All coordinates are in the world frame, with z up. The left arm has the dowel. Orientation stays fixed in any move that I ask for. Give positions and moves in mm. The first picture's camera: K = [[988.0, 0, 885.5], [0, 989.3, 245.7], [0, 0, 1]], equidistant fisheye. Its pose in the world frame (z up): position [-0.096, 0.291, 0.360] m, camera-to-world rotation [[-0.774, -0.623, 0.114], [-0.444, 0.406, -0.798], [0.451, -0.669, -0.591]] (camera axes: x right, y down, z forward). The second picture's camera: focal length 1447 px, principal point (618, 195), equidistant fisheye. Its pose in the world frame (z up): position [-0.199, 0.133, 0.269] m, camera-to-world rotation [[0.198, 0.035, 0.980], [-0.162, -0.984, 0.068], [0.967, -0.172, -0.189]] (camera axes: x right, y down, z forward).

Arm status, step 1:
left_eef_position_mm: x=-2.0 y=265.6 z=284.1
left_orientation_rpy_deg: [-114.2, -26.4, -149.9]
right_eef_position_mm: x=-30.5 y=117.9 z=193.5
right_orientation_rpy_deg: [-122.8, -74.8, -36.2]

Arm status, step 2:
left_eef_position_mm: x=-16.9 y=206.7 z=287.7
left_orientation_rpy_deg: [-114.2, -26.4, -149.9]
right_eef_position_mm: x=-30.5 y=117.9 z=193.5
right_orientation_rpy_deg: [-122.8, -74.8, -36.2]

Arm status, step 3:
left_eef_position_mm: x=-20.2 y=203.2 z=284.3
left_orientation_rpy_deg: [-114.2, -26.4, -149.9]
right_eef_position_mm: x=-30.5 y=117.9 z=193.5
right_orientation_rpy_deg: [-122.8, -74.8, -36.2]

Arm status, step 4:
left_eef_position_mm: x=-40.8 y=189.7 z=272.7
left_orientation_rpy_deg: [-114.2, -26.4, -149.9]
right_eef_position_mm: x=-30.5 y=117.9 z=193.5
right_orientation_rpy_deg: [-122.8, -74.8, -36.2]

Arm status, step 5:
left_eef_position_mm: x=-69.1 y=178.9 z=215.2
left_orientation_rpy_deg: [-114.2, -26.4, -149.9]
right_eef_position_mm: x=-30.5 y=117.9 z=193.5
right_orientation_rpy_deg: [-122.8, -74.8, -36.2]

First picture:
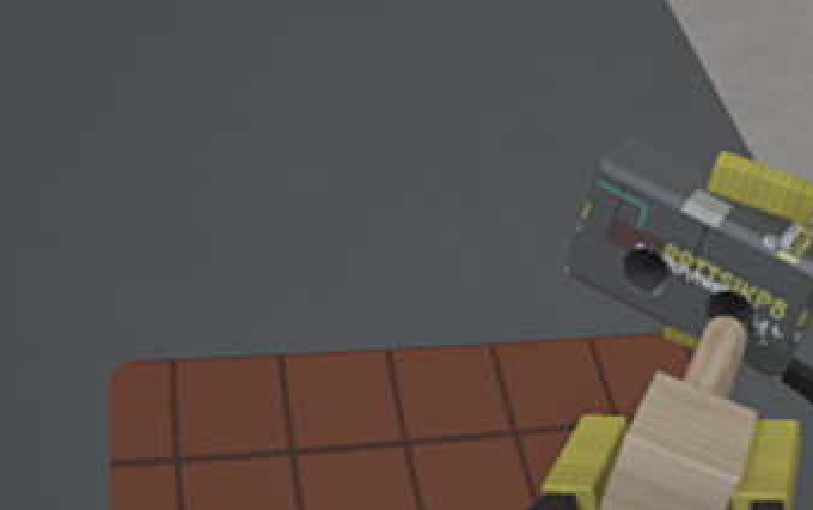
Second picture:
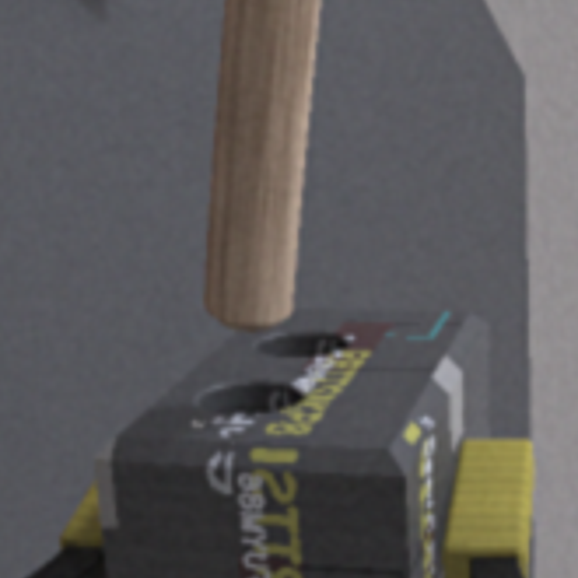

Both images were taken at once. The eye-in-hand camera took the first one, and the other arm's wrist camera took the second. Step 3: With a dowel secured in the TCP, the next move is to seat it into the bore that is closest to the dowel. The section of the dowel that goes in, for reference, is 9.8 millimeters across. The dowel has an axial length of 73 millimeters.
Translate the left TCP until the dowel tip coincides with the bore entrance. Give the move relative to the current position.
x=4.0 y=-8.6 z=-3.1

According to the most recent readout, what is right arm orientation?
[-122.8, -74.8, -36.2]

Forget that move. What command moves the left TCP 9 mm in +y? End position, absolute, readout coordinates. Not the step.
x=-69.1 y=187.9 z=215.2
